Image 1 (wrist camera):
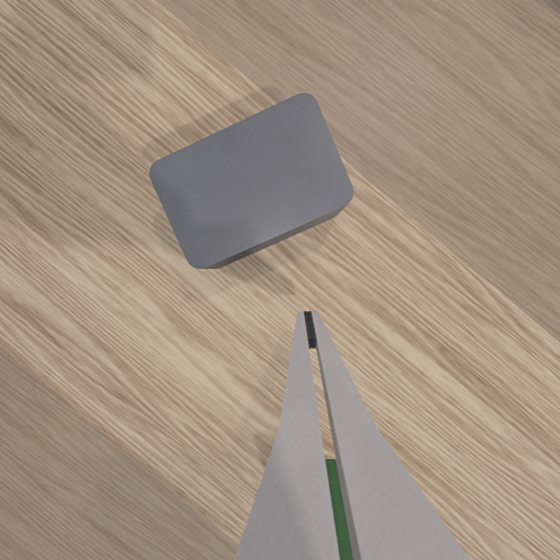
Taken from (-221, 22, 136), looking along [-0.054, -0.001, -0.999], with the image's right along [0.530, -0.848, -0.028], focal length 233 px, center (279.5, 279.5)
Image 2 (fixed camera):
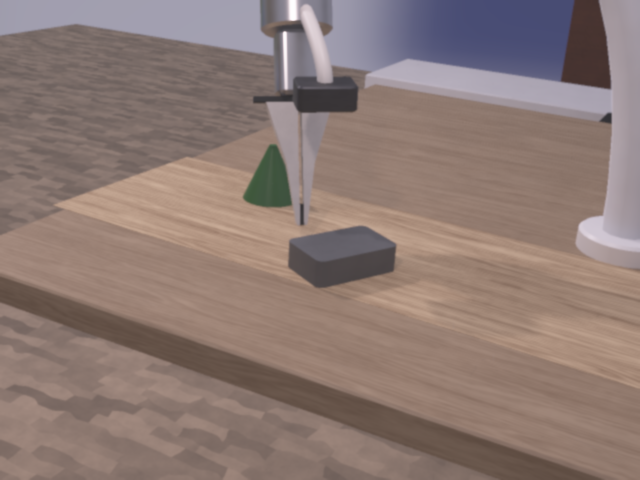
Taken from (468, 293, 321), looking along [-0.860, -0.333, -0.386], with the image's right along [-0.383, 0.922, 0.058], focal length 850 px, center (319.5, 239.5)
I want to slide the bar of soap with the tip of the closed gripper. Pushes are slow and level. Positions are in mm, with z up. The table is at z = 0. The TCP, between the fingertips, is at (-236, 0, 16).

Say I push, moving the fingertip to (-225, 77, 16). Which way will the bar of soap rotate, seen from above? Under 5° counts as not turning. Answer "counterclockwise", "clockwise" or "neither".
clockwise
